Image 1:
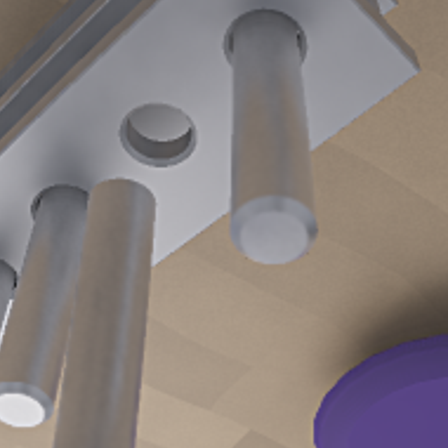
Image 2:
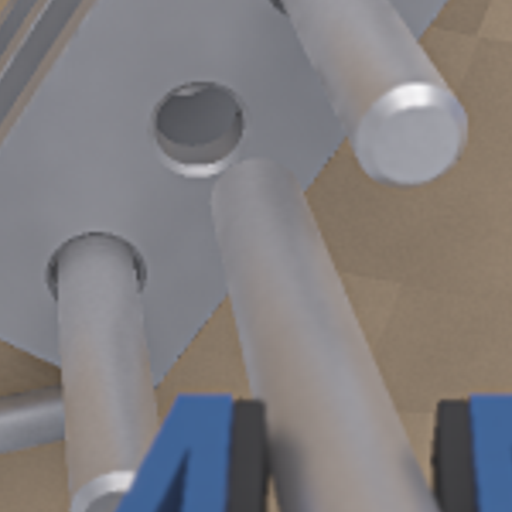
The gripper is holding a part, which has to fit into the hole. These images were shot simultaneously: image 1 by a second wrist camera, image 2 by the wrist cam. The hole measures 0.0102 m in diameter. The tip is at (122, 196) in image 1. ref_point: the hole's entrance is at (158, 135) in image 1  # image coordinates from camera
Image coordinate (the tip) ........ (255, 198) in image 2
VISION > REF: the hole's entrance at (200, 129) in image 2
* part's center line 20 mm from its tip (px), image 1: (109, 313)
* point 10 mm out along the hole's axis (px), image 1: (153, 174)
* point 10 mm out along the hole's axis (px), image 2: (211, 171)
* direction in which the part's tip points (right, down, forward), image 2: [-0.17, -0.20, 0.97]
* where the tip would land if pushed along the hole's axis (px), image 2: (233, 128)
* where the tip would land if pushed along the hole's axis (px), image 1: (133, 131)
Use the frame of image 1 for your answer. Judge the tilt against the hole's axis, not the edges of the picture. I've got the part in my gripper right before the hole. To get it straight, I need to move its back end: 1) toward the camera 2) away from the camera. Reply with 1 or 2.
1
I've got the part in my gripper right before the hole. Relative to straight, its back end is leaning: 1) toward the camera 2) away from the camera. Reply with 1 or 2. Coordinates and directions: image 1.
2
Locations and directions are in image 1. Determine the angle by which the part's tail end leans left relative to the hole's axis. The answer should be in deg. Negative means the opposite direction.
-2.5
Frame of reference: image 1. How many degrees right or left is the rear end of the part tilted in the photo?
2.5° right.
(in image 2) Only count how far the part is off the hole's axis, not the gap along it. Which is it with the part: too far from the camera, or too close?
Too far from the camera, 1.0 mm.
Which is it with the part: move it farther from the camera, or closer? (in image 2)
Move it closer to the camera, 1.0 mm.
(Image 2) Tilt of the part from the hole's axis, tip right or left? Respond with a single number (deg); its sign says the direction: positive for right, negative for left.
0.4
